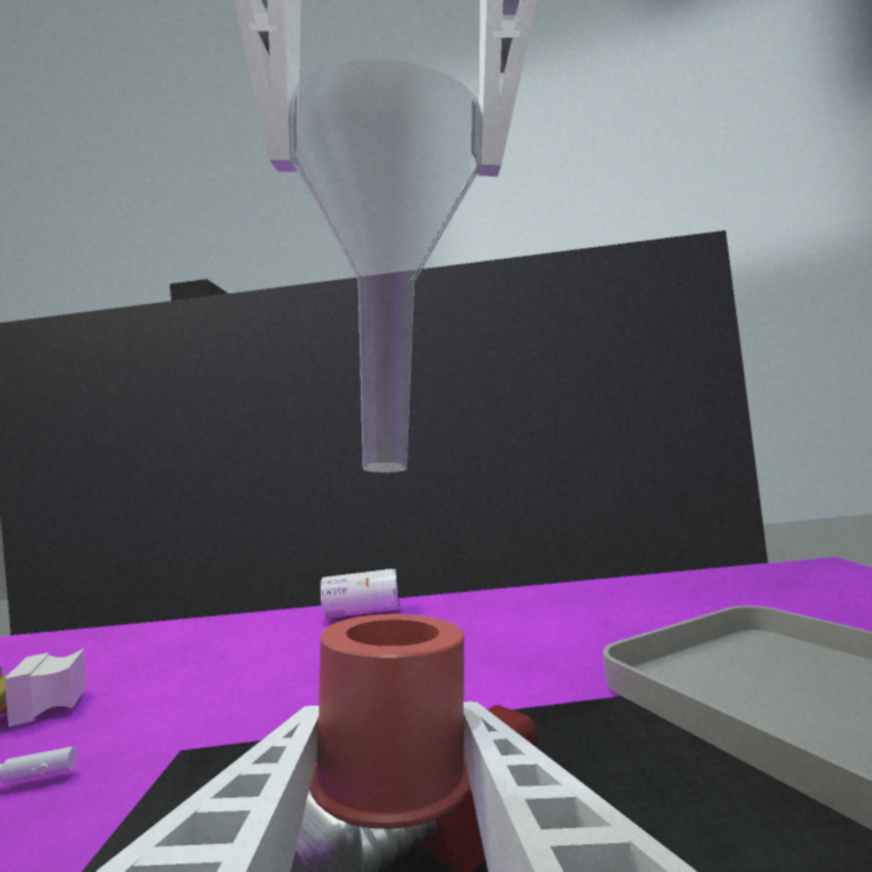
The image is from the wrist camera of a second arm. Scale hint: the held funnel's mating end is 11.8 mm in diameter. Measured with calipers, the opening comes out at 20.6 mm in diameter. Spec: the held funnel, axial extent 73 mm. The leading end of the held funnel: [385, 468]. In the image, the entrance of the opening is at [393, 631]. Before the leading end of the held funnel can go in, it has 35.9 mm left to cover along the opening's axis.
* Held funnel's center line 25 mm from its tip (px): [385, 351]
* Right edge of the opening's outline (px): [439, 631]
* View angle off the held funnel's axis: 81°
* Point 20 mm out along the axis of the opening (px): [394, 540]
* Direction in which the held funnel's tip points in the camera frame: [-0.02, 1.00, 0.09]
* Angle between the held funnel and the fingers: 0°
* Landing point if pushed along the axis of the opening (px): [382, 639]
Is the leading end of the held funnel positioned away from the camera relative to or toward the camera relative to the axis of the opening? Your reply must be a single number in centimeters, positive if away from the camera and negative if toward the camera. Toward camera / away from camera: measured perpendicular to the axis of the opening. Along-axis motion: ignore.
-0.52
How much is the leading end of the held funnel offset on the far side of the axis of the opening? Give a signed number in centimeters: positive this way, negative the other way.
-0.52
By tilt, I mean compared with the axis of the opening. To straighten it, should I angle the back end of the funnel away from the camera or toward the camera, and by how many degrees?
Away from the camera, 10 degrees
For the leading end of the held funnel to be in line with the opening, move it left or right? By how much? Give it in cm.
Right, 0.23 cm
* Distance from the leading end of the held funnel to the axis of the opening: 0.57 cm
